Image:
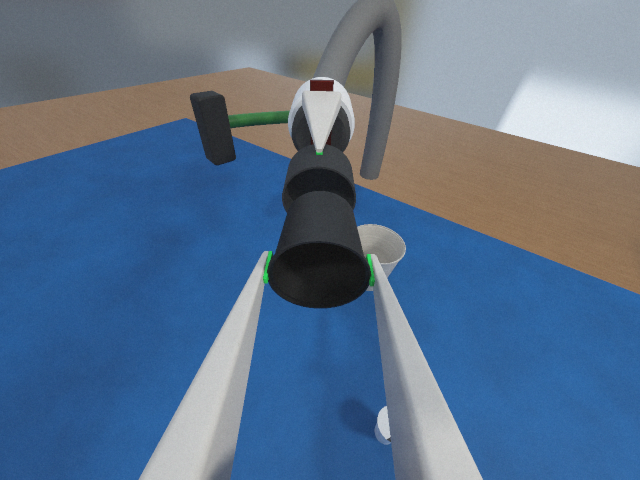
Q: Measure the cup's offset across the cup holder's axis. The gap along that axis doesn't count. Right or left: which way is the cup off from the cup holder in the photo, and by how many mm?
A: Right, 1.4 mm
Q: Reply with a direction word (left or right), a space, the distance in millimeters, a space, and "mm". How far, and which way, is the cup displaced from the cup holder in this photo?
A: right 1.4 mm
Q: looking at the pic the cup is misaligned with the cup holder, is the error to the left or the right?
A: to the right
